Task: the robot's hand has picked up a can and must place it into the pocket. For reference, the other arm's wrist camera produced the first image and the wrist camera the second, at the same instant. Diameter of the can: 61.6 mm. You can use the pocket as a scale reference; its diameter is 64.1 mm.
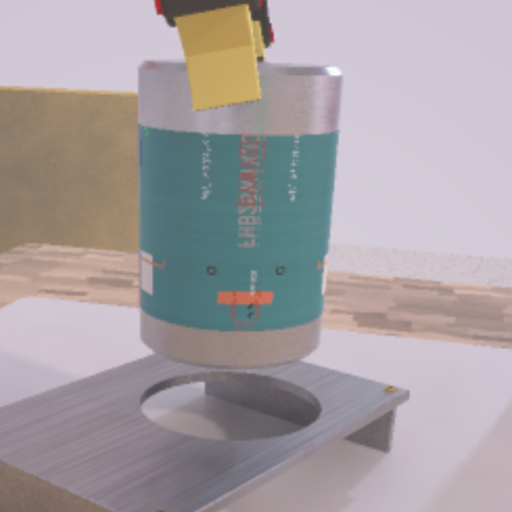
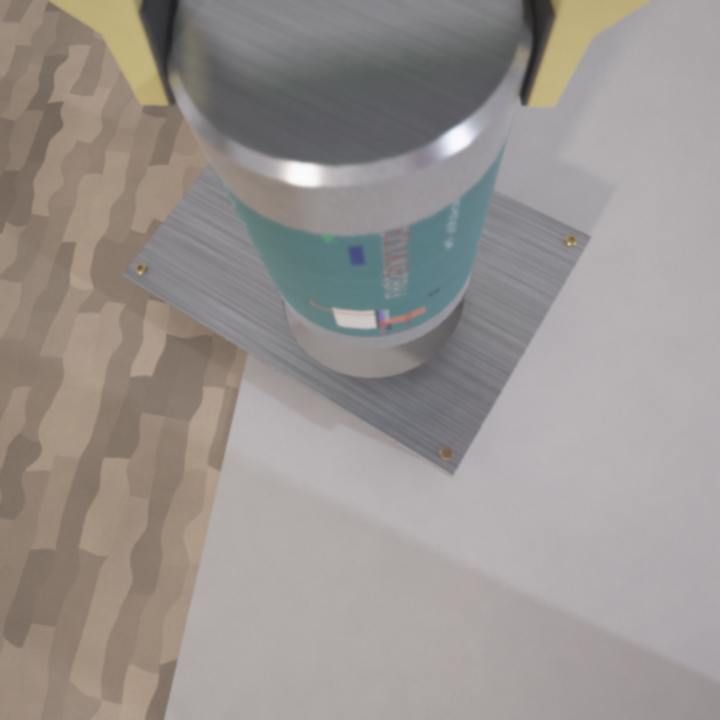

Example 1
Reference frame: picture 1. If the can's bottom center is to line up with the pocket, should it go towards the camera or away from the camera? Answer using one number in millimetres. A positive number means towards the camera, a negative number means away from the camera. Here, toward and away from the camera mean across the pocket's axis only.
1
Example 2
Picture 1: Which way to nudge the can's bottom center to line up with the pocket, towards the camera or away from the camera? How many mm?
1 mm towards
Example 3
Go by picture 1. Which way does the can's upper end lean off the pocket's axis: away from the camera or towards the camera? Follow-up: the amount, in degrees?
0 degrees
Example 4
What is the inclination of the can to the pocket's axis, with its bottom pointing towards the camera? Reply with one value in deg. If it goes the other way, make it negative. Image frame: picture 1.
0
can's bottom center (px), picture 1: [229, 341]
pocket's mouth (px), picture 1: [230, 402]
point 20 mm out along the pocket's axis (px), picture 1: [232, 348]
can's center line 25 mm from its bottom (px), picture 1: [232, 267]
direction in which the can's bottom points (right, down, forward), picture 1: [-0.03, 0.89, 0.45]
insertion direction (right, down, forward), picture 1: [-0.03, 0.89, 0.45]
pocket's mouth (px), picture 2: [372, 289]
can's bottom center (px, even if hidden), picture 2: [372, 256]
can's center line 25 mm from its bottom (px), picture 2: [367, 214]
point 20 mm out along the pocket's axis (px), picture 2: [368, 263]
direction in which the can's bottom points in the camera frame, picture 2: [0.08, 0.28, 0.96]
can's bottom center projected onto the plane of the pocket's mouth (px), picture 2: [376, 285]
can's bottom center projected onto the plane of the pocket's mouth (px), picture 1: [227, 401]
